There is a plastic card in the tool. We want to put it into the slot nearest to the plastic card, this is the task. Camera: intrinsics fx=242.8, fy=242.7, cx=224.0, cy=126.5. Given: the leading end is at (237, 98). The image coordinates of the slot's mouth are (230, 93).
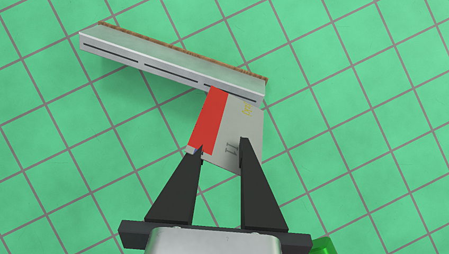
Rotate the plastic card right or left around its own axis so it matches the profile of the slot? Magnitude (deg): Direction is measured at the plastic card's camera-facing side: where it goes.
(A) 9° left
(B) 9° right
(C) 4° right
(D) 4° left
A
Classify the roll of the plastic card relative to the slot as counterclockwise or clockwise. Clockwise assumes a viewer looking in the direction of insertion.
Clockwise
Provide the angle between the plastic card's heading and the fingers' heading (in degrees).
7°
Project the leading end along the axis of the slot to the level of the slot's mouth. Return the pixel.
(239, 89)
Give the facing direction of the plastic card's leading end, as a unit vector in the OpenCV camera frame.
[0.15, -0.61, 0.78]
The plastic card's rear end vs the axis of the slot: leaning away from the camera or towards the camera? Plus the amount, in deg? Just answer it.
Away, 5°
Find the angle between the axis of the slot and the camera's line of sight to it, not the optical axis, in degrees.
26°
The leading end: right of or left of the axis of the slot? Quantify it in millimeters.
Right, 8.5 mm
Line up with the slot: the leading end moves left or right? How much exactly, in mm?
Left, 8.5 mm
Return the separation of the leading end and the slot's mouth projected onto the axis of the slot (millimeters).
19.3 mm
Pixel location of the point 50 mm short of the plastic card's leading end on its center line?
(230, 133)
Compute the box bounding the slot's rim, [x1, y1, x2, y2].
[204, 83, 256, 102]
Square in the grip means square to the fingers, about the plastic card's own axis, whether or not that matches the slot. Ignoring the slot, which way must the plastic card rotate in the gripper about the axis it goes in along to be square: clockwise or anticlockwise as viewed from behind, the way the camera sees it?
anticlockwise
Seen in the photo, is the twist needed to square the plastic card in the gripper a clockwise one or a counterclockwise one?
It's a counterclockwise twist.
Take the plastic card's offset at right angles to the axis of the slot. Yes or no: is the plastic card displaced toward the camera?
Yes
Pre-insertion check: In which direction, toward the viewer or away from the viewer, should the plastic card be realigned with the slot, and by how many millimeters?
Away from the viewer, 5.7 mm
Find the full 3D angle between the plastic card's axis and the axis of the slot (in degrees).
5°
